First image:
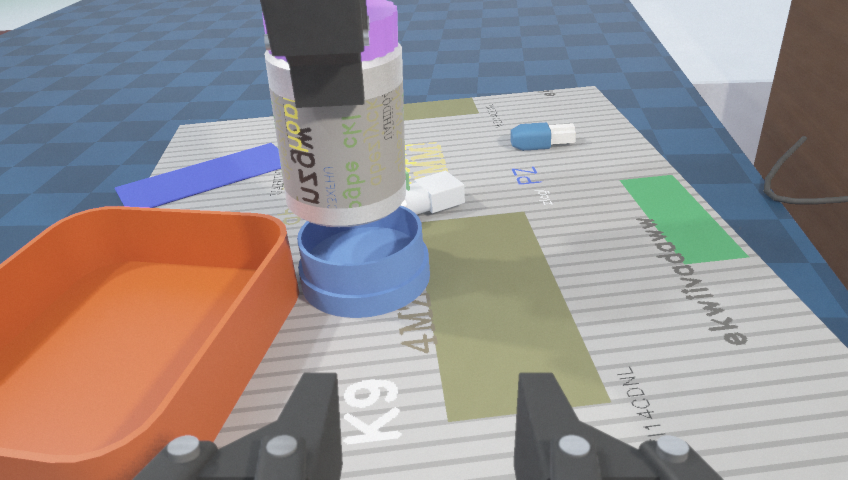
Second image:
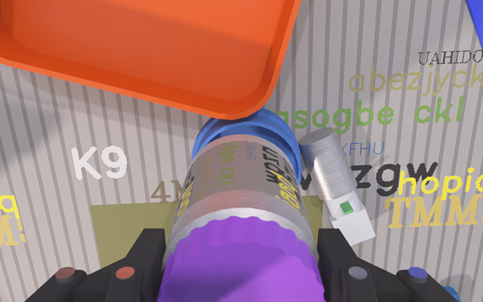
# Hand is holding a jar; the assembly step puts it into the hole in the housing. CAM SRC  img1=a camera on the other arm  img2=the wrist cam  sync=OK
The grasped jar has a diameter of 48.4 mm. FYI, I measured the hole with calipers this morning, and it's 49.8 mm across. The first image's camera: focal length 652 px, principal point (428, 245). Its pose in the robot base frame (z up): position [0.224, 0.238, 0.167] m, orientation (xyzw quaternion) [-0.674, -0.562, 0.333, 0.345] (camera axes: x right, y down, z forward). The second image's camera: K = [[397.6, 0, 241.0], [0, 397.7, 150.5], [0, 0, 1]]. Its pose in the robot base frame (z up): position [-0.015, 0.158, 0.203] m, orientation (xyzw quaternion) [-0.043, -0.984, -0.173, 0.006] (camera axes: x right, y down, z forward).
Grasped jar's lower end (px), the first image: (346, 198)
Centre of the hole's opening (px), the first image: (359, 230)
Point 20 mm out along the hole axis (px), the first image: (353, 188)
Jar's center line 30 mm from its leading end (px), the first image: (340, 129)
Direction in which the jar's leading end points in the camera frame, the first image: [0.01, 0.83, 0.56]
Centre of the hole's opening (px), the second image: (247, 174)
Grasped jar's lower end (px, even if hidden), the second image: (240, 183)
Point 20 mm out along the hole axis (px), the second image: (249, 192)
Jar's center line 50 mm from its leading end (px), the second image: (241, 255)
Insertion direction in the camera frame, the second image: [-0.03, -0.34, 0.94]
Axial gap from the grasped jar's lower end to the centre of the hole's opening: 17.9 mm
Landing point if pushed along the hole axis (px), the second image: (239, 168)
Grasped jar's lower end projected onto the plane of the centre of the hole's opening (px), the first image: (352, 235)

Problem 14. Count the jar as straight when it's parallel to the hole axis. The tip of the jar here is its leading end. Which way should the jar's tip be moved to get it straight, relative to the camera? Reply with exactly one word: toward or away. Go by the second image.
away

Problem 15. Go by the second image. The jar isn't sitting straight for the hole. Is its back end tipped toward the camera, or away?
Away

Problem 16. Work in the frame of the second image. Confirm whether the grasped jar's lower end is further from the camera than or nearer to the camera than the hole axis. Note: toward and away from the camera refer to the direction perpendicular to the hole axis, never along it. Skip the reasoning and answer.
Nearer

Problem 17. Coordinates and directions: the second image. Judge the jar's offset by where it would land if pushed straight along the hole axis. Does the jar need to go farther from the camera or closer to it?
Farther from the camera, by 3.3 mm.

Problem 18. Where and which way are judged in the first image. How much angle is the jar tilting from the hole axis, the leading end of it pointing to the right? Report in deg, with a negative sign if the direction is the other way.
-3

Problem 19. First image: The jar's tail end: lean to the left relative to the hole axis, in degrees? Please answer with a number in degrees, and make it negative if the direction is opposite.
-3

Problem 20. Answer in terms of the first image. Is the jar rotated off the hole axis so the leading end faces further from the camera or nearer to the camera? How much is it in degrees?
Further, 1°
